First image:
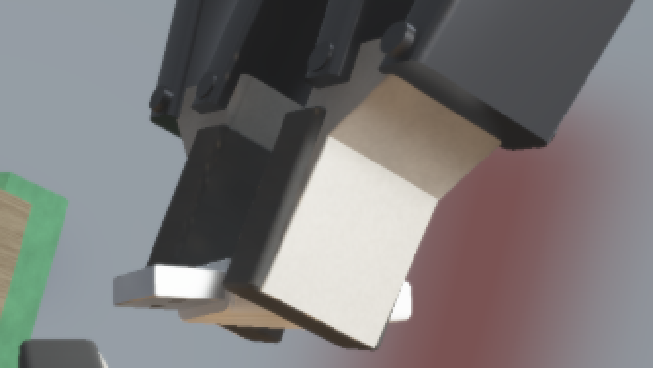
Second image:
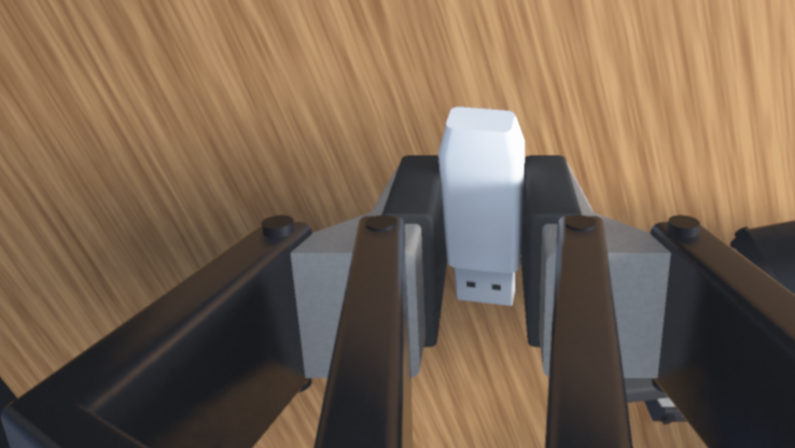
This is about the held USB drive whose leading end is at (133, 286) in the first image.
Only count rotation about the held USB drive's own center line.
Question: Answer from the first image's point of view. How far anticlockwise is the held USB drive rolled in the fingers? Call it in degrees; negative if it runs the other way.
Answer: 9
